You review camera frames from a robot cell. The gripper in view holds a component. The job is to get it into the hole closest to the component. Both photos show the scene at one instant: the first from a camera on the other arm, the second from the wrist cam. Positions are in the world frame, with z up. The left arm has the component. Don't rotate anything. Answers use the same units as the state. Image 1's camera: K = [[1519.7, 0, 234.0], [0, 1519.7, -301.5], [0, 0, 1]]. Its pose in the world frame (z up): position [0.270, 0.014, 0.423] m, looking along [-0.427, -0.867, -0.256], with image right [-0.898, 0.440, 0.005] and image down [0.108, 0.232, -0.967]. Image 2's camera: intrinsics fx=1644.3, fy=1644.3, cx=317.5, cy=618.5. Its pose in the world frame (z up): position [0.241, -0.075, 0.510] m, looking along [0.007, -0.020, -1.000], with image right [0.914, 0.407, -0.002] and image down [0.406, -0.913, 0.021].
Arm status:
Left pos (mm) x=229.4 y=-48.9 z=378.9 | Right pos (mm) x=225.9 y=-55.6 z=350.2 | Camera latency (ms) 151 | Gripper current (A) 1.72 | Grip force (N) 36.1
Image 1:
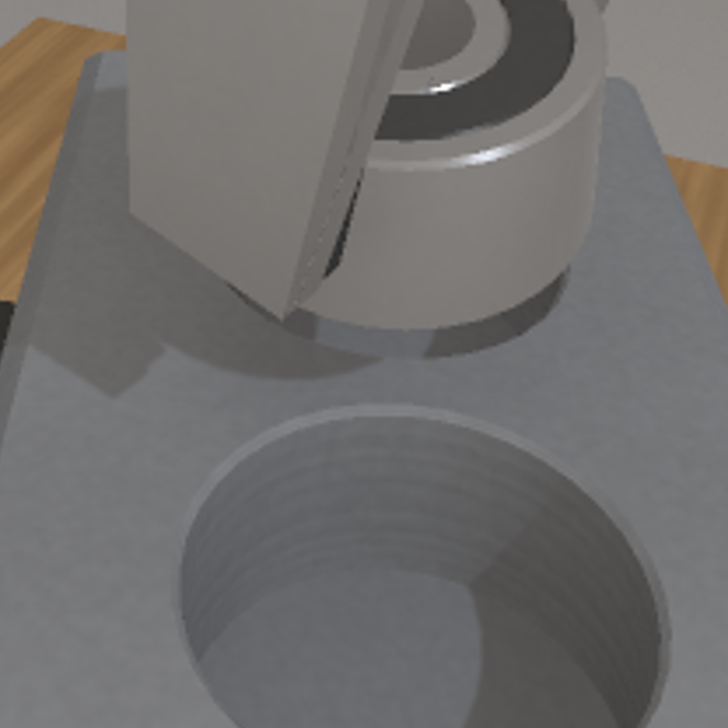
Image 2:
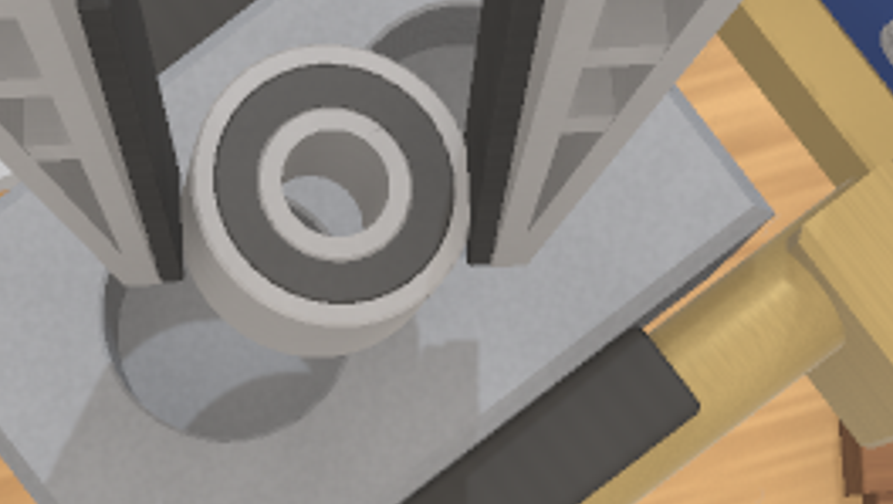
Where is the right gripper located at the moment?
x=225.9 y=-55.6 z=350.2

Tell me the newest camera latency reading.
151 ms

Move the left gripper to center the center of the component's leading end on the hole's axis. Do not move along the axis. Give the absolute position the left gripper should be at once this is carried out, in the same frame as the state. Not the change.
x=224.4 y=-56.7 z=378.9

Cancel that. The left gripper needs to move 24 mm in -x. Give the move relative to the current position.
x=-24.0 y=0.0 z=0.0
